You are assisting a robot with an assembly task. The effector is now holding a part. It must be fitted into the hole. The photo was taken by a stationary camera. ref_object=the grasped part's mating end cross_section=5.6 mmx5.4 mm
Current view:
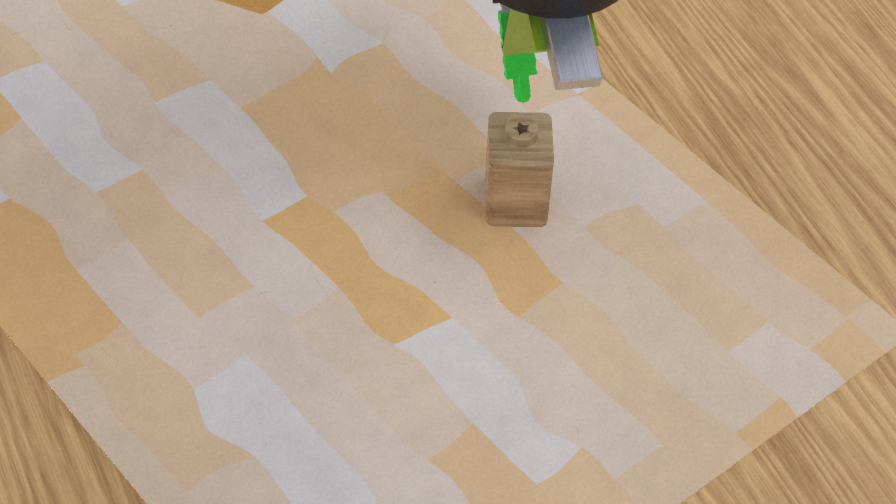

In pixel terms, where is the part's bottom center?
(523, 101)

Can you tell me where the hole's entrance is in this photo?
(522, 128)

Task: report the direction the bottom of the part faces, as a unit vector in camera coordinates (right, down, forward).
[0.12, 0.86, 0.50]

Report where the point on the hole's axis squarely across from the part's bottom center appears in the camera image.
(524, 103)

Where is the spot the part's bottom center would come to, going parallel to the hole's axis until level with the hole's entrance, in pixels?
(521, 125)

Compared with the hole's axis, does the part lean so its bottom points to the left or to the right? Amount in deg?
10 degrees right

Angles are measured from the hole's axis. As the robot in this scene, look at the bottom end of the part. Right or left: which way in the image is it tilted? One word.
right

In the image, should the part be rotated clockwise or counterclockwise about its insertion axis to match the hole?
clockwise

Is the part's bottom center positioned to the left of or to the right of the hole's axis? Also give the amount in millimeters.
0 mm

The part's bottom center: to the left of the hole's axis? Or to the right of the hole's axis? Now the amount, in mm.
0 mm

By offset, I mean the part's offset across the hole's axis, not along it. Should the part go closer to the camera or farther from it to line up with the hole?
Closer

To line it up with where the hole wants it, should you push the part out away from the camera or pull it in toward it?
Pull in

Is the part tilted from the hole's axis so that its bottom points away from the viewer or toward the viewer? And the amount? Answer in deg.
19 degrees toward

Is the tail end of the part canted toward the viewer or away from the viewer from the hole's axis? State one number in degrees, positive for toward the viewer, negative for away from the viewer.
-19
